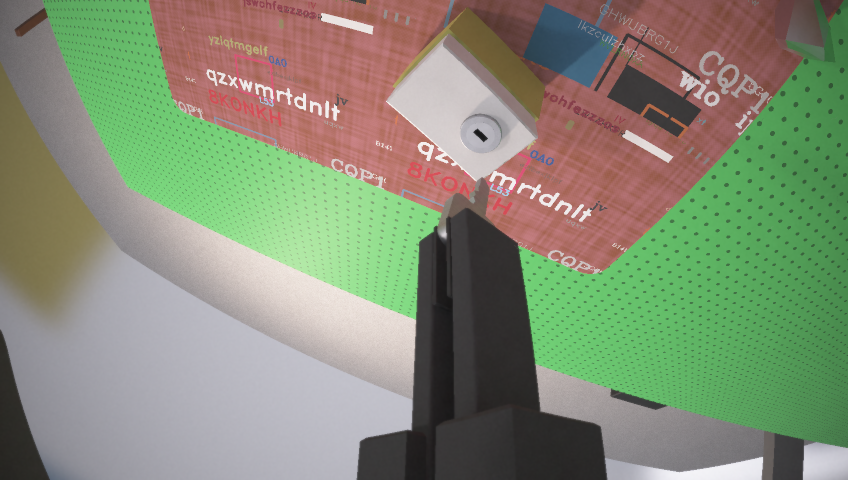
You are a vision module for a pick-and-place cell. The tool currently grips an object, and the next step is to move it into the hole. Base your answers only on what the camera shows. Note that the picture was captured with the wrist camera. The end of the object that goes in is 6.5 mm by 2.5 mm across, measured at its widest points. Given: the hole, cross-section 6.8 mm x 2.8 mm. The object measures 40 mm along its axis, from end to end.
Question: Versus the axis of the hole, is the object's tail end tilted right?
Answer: No
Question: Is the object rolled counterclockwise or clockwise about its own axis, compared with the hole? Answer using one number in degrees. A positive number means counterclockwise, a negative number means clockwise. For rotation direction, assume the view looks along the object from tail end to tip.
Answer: 0
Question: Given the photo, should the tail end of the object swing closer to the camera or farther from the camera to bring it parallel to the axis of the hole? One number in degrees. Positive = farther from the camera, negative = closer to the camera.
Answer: +2
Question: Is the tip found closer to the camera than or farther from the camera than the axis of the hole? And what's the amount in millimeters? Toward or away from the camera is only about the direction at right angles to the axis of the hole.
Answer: Closer, 2.3 mm
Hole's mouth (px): [480, 135]
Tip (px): [481, 180]
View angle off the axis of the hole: 26°
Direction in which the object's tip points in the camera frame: [0.22, -0.63, 0.75]
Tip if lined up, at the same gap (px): [475, 185]
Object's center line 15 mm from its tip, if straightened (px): [478, 206]
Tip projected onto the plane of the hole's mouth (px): [485, 131]
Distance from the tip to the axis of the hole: 3.0 mm
